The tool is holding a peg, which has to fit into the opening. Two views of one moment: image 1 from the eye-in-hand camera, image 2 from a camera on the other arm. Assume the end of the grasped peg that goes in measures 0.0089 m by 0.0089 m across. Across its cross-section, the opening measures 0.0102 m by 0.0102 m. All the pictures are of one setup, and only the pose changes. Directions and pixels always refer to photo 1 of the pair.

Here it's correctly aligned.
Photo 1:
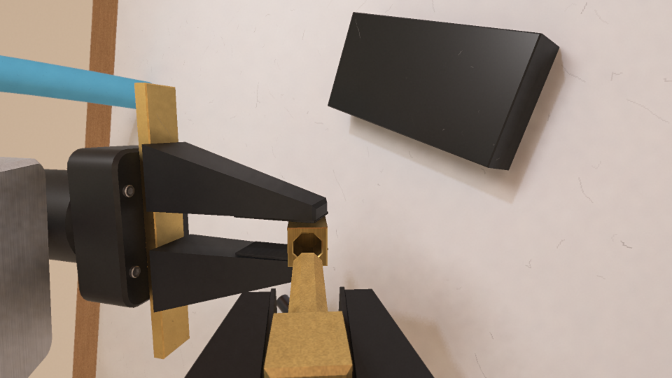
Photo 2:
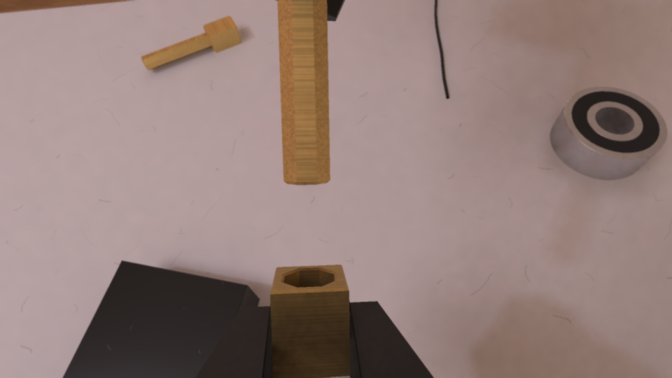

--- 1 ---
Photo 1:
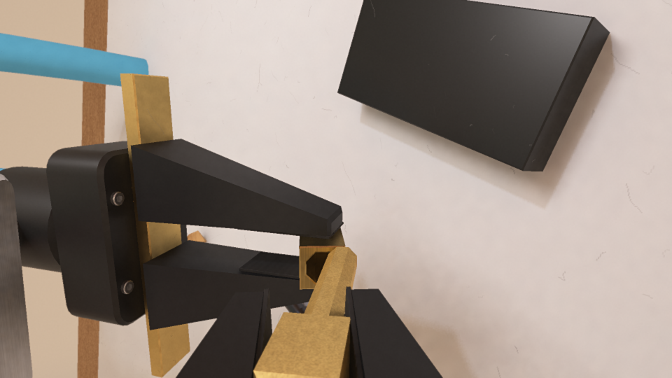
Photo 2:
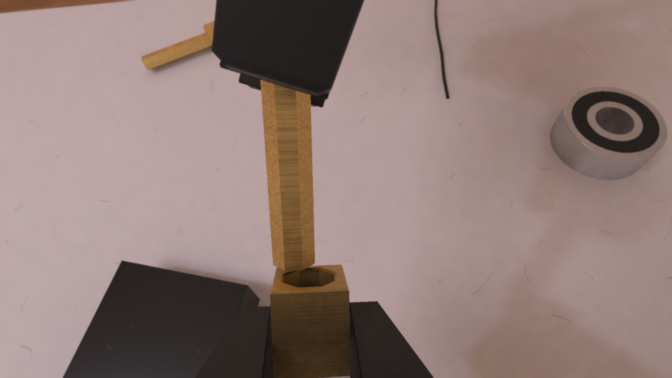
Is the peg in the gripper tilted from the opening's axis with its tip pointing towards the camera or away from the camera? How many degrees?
away, 2°

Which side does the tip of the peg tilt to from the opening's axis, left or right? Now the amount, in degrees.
right, 12°

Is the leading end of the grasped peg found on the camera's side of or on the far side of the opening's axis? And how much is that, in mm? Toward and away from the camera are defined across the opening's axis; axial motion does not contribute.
camera's side, 2.2 mm

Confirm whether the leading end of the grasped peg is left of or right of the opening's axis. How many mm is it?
right, 6.8 mm

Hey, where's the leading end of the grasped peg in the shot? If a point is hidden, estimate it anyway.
(342, 259)

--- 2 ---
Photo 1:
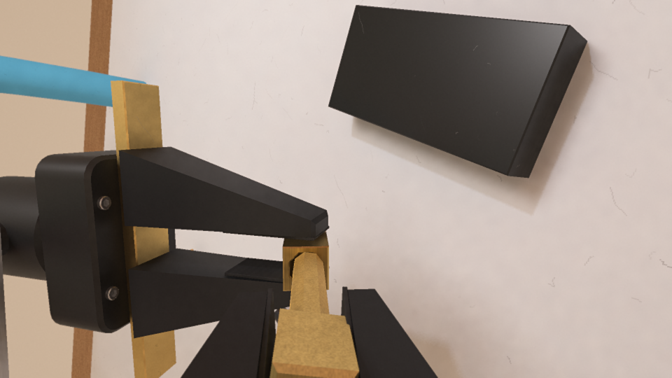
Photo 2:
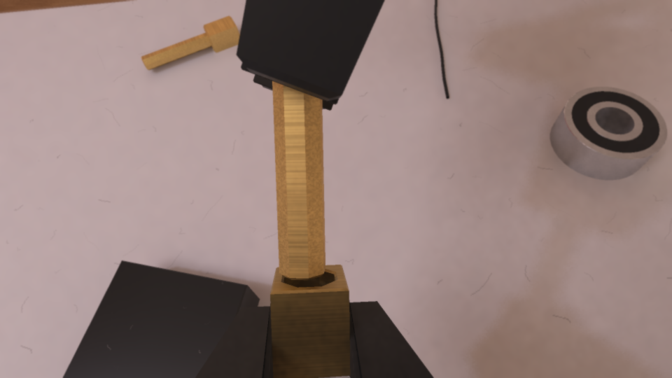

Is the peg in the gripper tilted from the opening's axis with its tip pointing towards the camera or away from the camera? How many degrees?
0°

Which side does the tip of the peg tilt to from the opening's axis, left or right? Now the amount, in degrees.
0°

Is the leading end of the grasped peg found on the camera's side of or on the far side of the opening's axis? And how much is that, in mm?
camera's side, 1.3 mm

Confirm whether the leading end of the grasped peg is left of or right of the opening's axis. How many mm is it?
right, 0.7 mm

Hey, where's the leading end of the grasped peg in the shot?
(308, 265)
